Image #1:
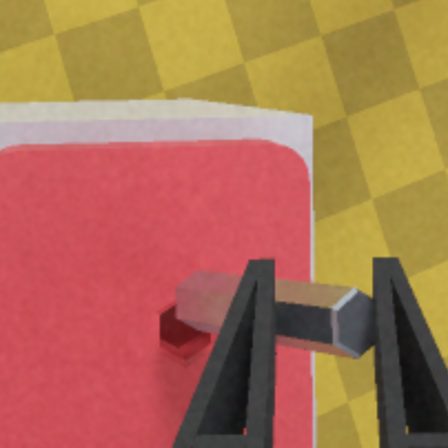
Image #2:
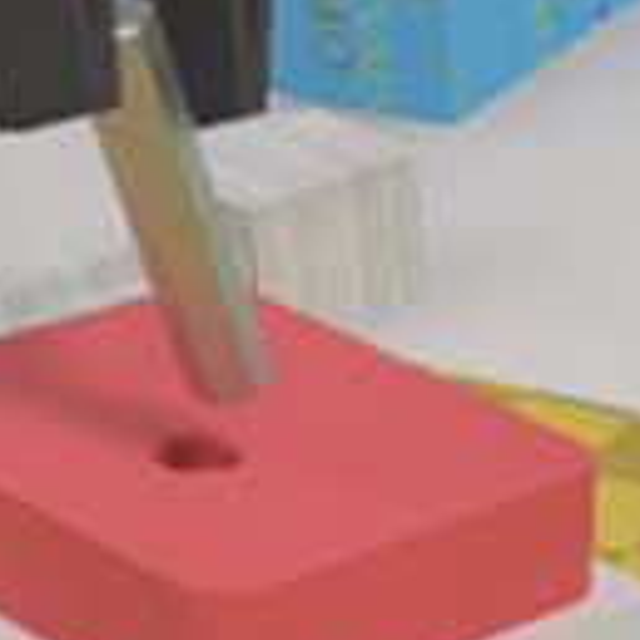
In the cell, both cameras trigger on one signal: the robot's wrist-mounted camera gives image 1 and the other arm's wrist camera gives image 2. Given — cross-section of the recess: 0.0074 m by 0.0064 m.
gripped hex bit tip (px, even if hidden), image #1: (196, 299)
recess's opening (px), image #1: (185, 330)
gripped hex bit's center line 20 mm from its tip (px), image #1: (285, 312)
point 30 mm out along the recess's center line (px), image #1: (221, 388)
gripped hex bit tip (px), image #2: (231, 384)
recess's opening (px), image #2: (197, 451)
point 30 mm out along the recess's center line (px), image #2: (186, 78)
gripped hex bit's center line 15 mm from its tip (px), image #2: (178, 228)
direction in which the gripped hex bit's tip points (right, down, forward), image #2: [0.12, 0.62, 0.77]
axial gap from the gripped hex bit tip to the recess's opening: 7.4 mm
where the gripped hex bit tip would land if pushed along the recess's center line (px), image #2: (233, 472)
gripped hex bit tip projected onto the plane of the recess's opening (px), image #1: (188, 289)
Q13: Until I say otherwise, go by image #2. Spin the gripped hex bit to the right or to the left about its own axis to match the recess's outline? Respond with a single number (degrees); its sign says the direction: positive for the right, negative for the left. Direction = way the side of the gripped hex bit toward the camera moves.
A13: 0
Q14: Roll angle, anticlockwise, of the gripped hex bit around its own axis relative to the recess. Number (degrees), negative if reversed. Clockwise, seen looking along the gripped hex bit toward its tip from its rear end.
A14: 0
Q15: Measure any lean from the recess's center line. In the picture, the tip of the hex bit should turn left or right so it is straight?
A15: left
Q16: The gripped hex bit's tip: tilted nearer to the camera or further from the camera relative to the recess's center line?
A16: further
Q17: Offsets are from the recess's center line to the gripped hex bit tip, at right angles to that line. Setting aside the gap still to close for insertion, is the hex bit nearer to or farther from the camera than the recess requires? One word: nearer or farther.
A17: nearer
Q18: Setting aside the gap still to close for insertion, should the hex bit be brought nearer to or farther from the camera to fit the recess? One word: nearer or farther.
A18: farther
